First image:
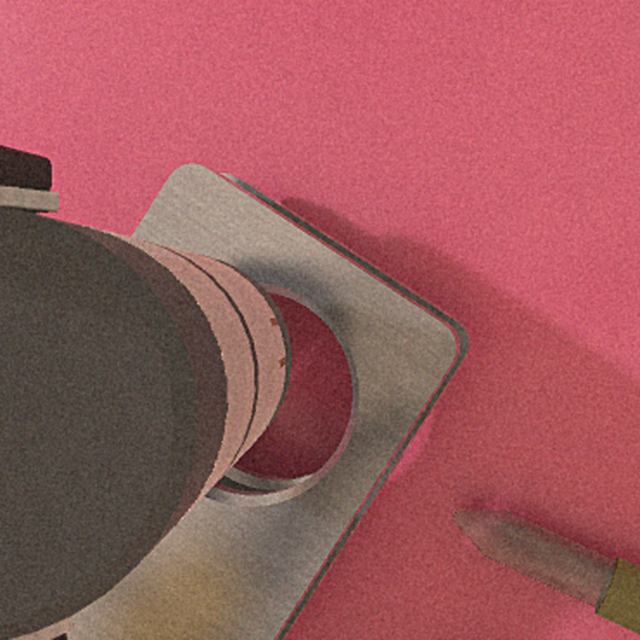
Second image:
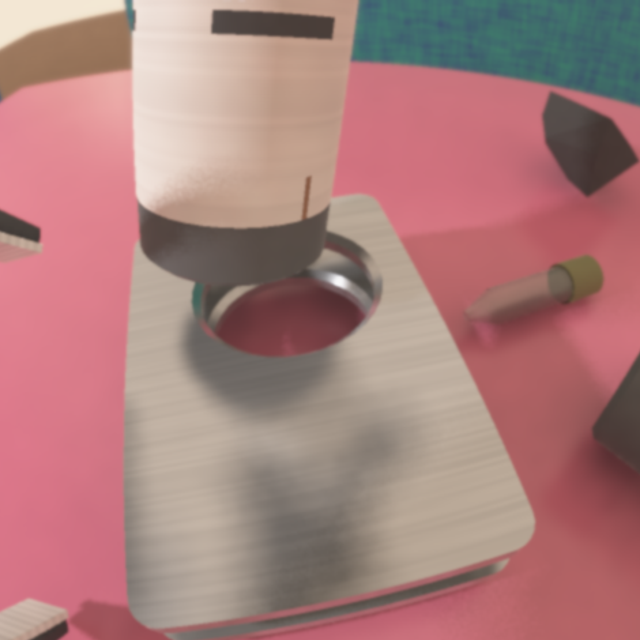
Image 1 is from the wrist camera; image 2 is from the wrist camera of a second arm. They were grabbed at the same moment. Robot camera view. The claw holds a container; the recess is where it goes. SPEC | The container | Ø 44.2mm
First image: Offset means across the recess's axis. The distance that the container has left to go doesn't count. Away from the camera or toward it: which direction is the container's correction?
Toward the camera.

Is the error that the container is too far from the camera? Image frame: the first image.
Yes

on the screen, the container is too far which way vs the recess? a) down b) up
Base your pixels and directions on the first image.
b

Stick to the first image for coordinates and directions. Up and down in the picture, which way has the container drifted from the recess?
Up

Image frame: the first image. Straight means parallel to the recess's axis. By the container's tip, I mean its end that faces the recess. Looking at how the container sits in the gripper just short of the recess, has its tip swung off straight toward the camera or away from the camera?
Its tip has swung 14° away from the camera.
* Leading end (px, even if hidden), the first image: [182, 361]
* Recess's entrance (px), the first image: [248, 394]
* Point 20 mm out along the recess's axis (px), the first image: [207, 405]
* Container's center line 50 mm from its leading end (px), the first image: [105, 383]
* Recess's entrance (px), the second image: [285, 283]
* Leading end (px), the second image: [232, 242]
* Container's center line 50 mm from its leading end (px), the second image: [243, 31]
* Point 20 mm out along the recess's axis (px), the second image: [277, 219]
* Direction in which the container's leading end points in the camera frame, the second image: [-0.10, 0.75, 0.65]
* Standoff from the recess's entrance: 14.1 mm
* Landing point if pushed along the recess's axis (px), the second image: [241, 285]
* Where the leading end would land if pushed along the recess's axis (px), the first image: [213, 356]

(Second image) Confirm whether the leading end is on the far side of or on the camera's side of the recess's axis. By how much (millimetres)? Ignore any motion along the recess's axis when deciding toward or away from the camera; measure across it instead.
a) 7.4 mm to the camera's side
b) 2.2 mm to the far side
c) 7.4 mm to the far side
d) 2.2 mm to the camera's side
b

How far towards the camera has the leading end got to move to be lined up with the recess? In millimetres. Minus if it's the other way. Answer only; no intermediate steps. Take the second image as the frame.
2.2
